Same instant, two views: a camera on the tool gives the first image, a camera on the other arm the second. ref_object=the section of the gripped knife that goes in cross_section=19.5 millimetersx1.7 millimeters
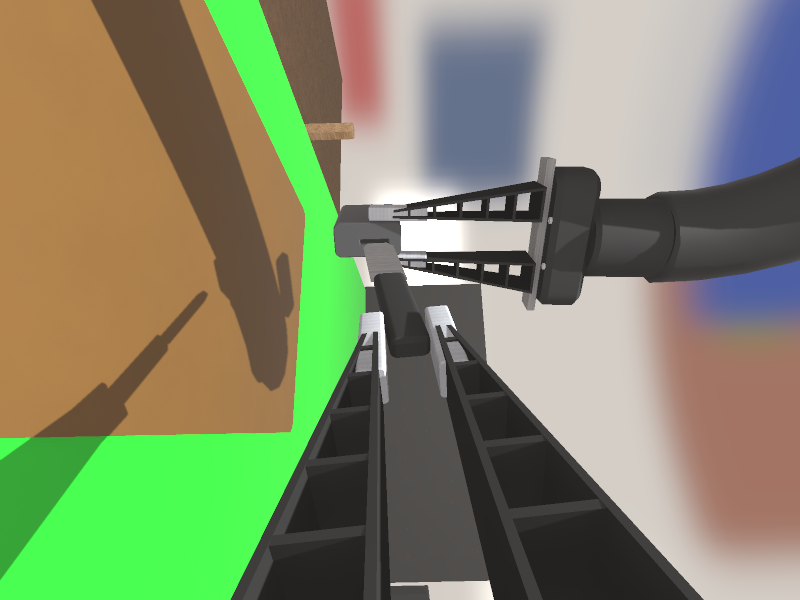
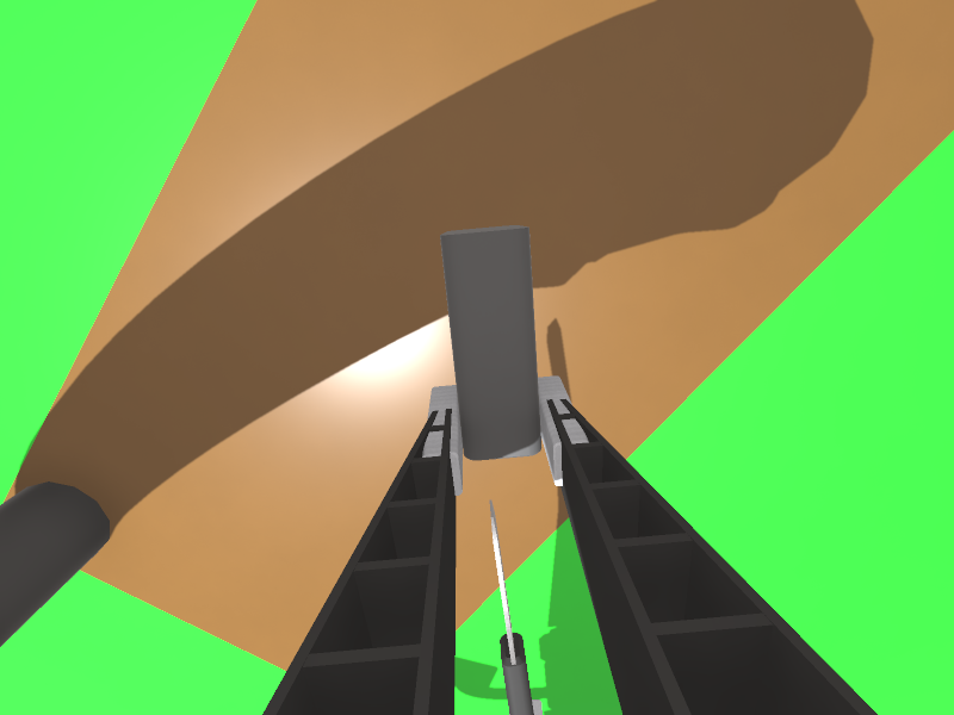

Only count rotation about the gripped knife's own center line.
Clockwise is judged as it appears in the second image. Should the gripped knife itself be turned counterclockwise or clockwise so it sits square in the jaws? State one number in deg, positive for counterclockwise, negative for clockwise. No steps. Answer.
-5
